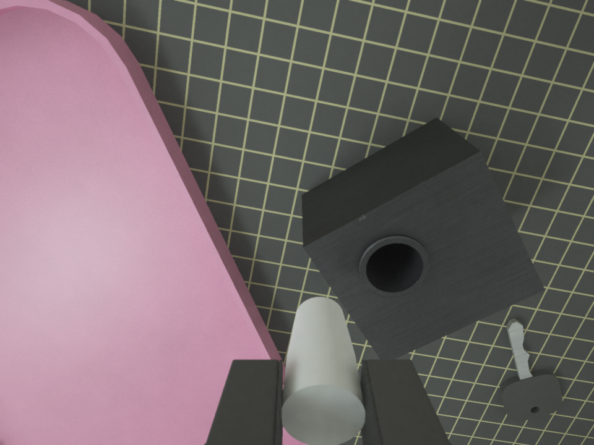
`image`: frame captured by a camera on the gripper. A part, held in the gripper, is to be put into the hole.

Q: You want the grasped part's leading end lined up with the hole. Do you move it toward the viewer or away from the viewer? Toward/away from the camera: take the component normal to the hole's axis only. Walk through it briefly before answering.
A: Tip at (319, 316), hole at (394, 268)
Gap along the axis ≈ 14.1 mm
Pushed straight in, it lands at (317, 287)
Its miss has a component of 3.8 px away from the viewer
Scale that way ≈ 2.92 px/mm
Offset = 3.8 / 2.92 = 1.3 mm
=> Toward
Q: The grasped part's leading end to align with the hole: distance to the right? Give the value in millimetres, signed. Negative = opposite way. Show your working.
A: Tip at (319, 316), hole at (394, 268)
Gap along the axis ≈ 14.1 mm
Pushed straight in, it lands at (317, 287)
Its miss has a component of 79.4 px to the left
Scale that way ≈ 3.45 px/mm
Offset = 79.4 / 3.45 = 23.0 mm
=> 23.0
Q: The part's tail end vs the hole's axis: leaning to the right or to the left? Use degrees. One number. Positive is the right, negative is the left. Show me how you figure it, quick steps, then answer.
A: Tip at (319, 316)
30 mm back along its center line: (322, 403)
If it were straight, that would be at (326, 403)
The difference has a component of 3.5 px to the left
At about 4.78 px/mm, that's 3.5 / 4.78 = 0.7 mm
Its tail end leans asin(0.7 / 30) = 1° that way, so its tip points to the right
=> -1
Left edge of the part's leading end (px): (296, 321)
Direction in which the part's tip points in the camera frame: [0.03, -0.42, 0.91]
